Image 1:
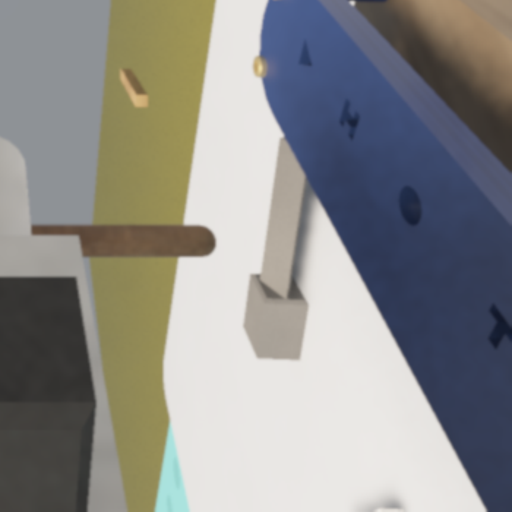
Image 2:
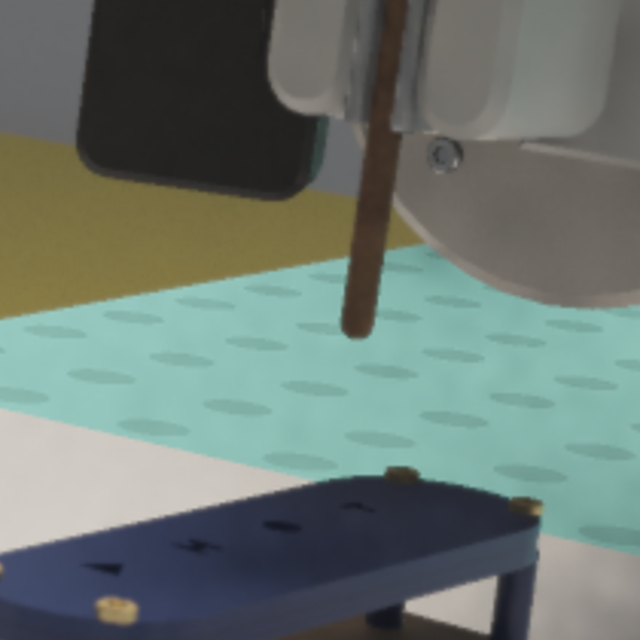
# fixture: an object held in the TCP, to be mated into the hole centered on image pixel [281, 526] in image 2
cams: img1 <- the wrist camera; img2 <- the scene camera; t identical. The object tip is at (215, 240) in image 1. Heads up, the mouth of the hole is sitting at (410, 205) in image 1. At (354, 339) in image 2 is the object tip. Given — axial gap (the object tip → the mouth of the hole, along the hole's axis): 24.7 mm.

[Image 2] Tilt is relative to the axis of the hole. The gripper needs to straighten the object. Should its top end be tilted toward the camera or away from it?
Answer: toward

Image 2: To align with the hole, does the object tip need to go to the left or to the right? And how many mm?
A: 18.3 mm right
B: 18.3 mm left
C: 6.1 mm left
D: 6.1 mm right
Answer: C

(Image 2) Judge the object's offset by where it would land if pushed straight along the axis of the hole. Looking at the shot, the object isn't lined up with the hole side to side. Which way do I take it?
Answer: Left

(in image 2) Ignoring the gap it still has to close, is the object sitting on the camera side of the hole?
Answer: Yes

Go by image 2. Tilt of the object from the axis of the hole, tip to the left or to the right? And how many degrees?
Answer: 1 degree left
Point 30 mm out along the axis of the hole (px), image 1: (180, 197)
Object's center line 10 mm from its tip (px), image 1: (142, 240)
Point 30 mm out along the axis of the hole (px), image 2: (309, 287)
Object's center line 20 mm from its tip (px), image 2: (378, 176)
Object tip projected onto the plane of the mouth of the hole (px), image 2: (331, 536)
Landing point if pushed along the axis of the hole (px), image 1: (400, 247)

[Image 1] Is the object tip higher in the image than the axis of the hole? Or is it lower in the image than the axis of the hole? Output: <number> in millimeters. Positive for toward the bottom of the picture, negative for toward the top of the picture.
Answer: 5.4

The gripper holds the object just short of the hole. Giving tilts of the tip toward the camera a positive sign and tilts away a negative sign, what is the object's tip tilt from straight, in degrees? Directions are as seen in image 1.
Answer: -2°
